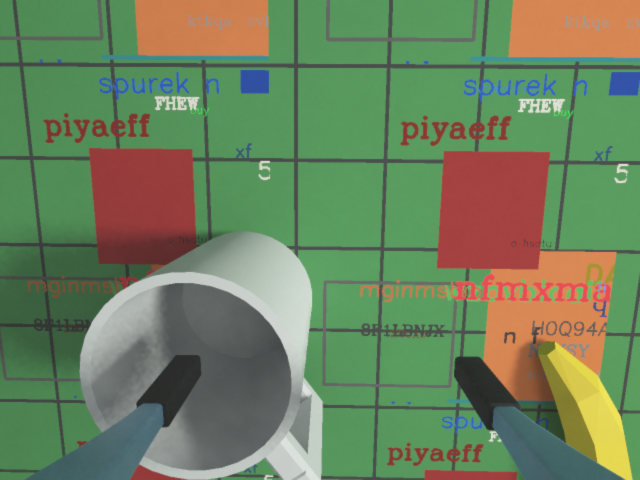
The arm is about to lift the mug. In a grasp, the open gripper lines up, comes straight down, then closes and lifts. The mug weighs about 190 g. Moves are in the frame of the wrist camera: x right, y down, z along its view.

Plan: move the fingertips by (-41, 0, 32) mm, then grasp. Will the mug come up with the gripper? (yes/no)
yes

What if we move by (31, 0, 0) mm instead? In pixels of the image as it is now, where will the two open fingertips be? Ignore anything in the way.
(287, 365) and (541, 367)

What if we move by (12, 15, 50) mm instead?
(256, 364) and (443, 365)
